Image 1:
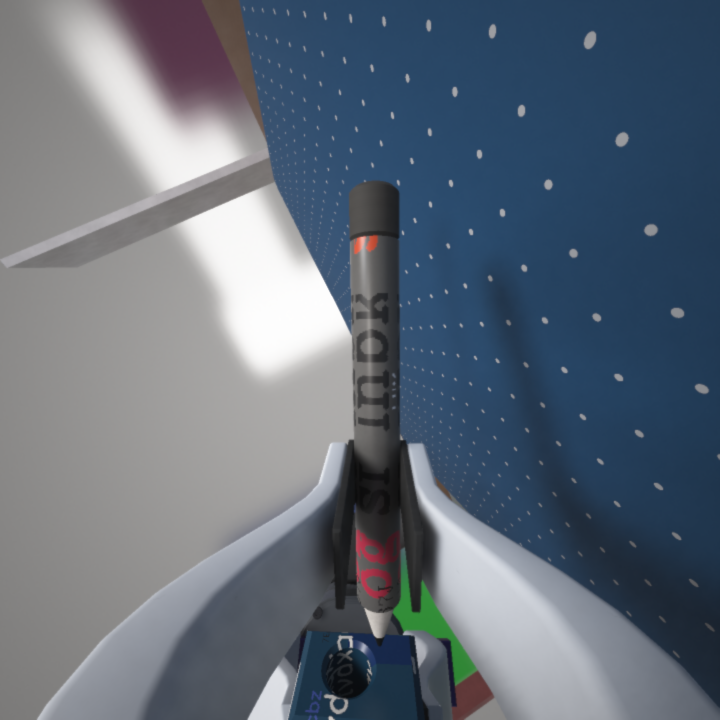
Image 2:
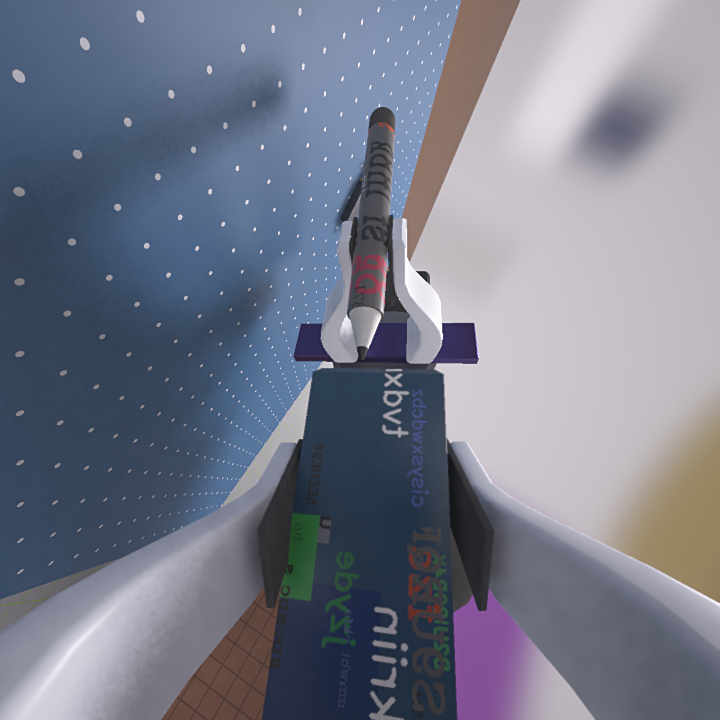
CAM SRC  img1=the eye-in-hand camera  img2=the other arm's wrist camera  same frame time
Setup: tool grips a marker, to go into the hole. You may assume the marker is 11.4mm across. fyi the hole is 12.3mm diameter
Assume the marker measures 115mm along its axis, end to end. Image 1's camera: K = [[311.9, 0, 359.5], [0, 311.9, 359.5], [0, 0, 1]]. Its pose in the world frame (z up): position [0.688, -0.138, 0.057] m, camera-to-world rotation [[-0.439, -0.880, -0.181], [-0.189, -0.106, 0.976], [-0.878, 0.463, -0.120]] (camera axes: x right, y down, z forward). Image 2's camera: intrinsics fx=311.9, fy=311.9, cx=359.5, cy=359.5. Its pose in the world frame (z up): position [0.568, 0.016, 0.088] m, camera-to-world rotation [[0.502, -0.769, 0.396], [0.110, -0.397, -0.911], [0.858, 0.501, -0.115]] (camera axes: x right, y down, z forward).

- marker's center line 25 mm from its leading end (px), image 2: [367, 289]
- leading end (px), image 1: [379, 644]
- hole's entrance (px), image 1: [348, 667]
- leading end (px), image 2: [361, 360]
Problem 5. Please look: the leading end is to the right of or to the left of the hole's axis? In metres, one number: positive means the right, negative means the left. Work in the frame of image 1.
0.008
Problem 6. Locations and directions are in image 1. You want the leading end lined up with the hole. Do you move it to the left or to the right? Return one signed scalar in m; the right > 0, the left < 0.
-0.008
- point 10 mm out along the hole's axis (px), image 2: [390, 349]
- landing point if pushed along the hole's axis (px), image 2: [359, 379]
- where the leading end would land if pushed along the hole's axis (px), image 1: [379, 664]
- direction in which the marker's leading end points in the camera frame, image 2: [-0.08, 0.91, -0.40]
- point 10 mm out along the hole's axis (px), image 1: [348, 633]
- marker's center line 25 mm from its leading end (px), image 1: [378, 557]
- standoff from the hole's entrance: 0.006 m
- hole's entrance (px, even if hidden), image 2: [389, 381]
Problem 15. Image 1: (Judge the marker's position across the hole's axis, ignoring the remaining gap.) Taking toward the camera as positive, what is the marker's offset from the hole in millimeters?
-1 mm
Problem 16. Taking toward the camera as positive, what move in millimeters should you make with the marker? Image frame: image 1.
1 mm
